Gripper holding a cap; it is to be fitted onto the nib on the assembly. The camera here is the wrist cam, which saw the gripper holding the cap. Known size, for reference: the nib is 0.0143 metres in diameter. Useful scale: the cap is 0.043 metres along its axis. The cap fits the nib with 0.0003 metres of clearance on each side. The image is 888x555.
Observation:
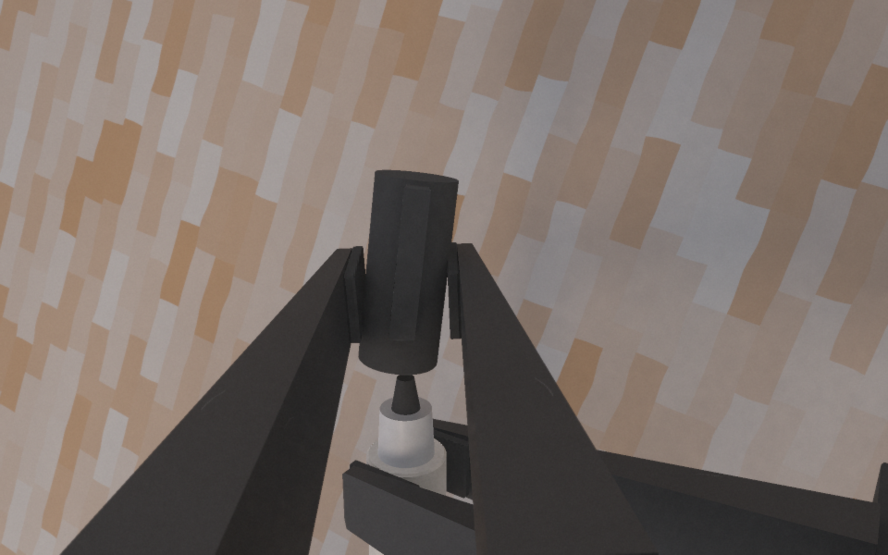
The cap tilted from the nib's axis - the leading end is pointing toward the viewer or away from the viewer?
toward
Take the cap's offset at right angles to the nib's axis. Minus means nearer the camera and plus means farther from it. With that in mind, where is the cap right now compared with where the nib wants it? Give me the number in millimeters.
-4.8 mm
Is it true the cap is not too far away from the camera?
Yes
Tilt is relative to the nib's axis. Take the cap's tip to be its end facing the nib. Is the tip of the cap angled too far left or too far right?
Too far left
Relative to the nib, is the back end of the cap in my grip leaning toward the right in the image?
Yes
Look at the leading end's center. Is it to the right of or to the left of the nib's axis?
left
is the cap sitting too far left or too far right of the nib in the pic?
too far left
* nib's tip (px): (405, 377)
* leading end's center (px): (397, 360)
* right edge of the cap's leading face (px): (436, 363)
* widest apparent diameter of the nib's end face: 18 px
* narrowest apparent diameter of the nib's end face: 8 px
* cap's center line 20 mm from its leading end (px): (406, 277)
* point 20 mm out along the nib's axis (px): (404, 299)
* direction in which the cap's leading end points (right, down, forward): [-0.11, 0.97, 0.23]
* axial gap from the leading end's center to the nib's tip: 6.8 mm
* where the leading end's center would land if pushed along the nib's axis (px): (398, 386)
